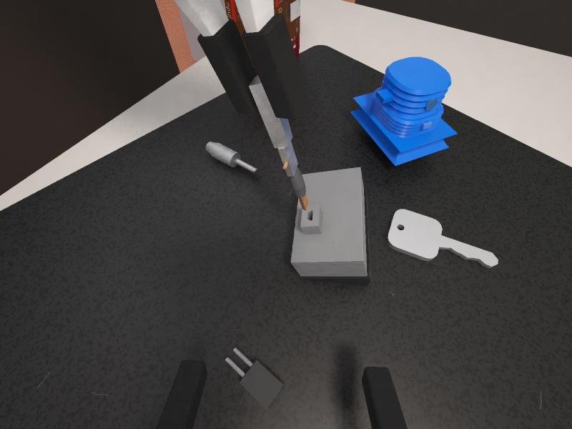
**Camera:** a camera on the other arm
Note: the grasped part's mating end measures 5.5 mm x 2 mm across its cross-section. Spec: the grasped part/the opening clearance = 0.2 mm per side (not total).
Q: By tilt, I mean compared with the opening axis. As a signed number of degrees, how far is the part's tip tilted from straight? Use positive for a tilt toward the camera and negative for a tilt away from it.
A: +8.6°
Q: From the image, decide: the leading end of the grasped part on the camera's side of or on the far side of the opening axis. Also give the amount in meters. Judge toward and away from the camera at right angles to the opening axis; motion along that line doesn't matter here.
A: 0.0025 m to the camera's side
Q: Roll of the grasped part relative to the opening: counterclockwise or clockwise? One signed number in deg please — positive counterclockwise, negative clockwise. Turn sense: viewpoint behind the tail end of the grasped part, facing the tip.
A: -4.0
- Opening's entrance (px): (310, 215)
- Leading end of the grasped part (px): (305, 206)
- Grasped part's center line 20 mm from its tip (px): (293, 172)
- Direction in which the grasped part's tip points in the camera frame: [0.28, 0.67, 0.68]
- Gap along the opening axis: 0.0114 m
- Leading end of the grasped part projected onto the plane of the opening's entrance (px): (311, 219)
